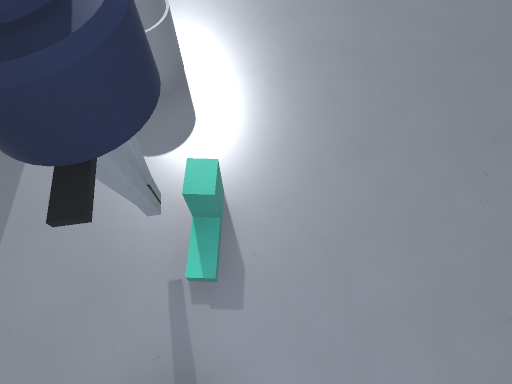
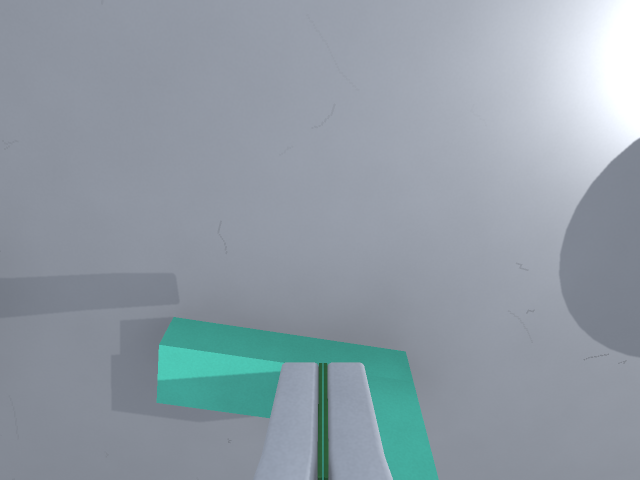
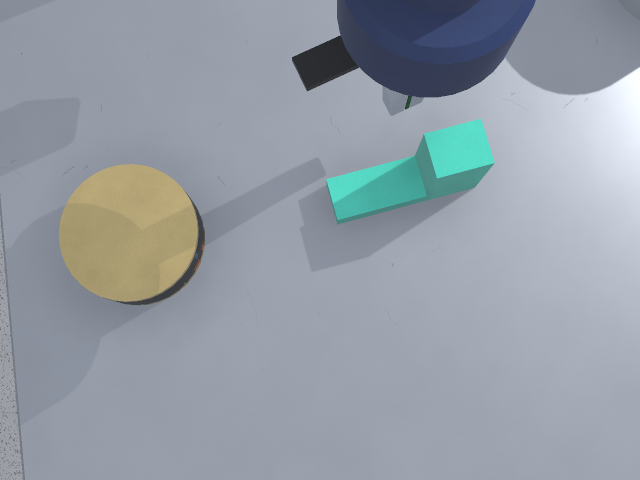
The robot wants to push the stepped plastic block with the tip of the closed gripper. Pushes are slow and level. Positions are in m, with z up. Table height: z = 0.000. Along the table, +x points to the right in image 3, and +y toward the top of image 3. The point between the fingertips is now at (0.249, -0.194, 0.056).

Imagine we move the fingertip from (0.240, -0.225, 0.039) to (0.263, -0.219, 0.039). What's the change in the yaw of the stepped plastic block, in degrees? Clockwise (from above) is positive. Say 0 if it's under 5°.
17
